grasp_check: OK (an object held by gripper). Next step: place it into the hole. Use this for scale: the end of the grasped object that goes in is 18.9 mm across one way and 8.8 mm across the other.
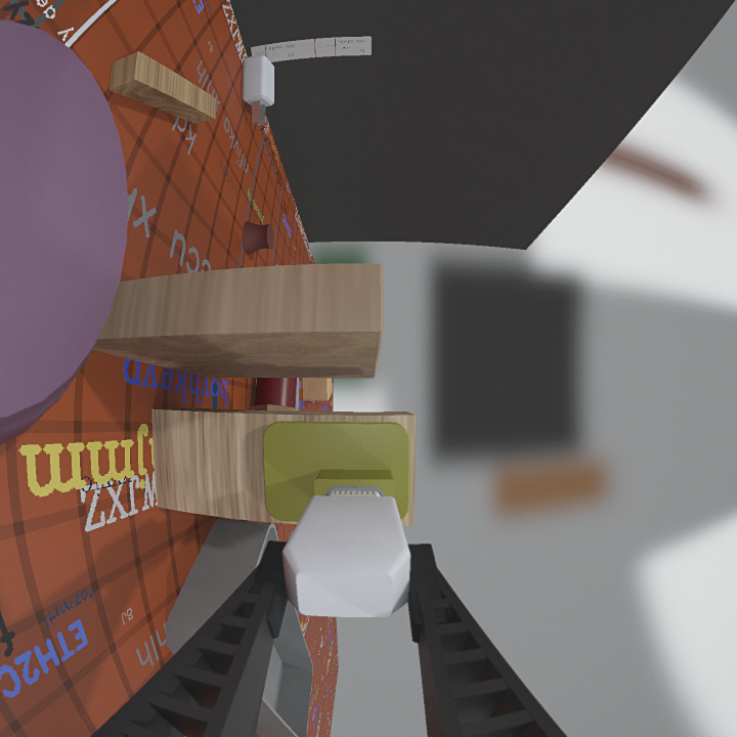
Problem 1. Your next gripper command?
It's lined up and straight, so guide it straight in.
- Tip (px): (354, 504)
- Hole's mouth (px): (354, 502)
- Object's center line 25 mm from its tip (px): (350, 536)
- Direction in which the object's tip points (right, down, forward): [-0.01, 0.07, 1.00]
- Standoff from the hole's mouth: 2.6 mm
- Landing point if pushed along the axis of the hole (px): (354, 501)
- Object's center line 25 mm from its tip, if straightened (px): (350, 536)
